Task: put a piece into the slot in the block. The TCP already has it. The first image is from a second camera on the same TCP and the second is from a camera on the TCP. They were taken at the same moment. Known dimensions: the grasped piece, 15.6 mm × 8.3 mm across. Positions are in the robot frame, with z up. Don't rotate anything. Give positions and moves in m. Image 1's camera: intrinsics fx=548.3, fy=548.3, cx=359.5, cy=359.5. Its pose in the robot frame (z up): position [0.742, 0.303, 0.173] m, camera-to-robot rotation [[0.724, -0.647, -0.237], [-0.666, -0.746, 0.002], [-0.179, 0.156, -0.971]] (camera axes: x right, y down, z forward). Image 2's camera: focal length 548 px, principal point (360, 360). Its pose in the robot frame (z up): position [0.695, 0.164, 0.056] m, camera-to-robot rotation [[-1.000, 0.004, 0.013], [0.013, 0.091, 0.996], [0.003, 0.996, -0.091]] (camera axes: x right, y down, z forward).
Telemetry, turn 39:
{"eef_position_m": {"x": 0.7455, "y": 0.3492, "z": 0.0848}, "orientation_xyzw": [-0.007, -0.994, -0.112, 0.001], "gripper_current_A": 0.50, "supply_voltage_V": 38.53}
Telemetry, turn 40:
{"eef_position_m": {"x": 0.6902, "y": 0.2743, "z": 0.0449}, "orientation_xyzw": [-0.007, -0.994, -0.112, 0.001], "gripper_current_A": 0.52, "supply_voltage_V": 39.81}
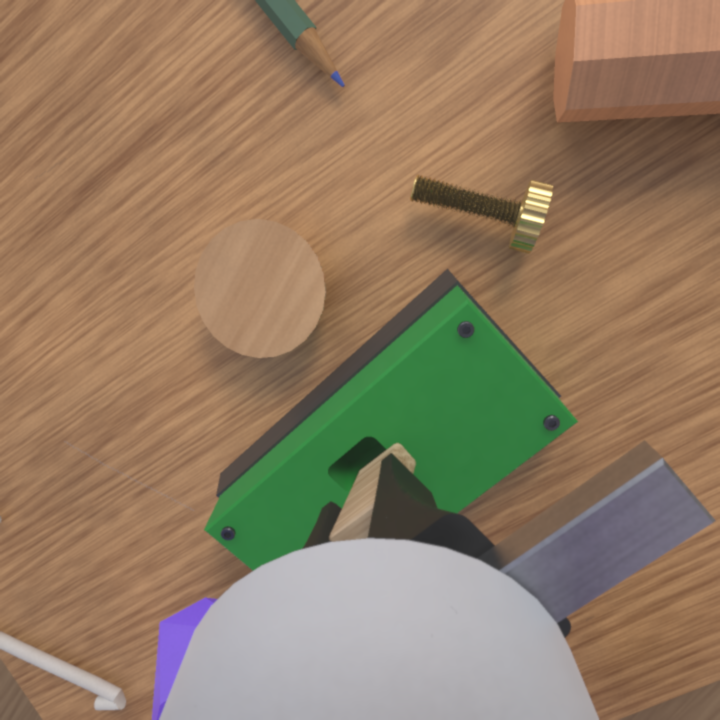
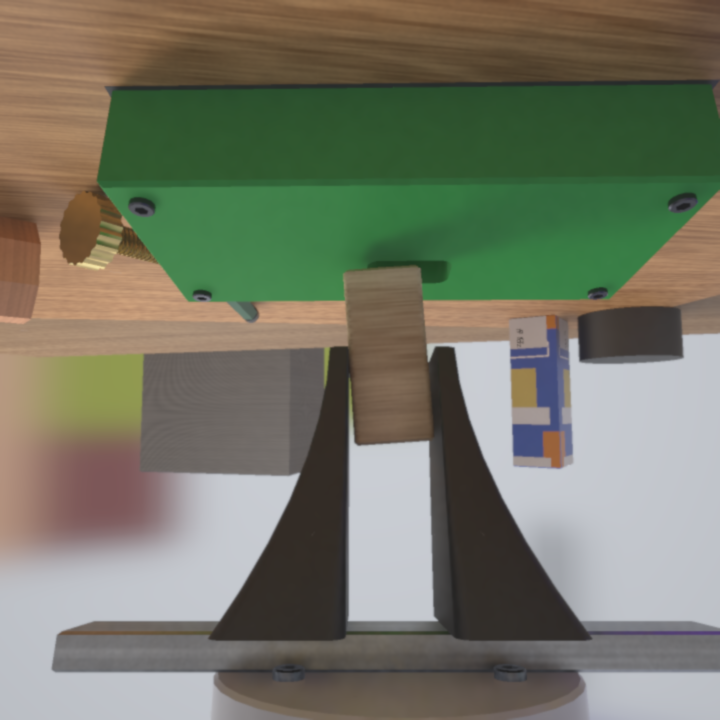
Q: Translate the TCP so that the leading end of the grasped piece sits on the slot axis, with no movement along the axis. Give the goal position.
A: {"x": 0.6841, "y": 0.2792, "z": 0.0460}
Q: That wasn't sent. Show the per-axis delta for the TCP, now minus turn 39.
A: {"x": -0.0553, "y": -0.0749, "z": -0.0399}
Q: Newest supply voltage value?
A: 39.81 V
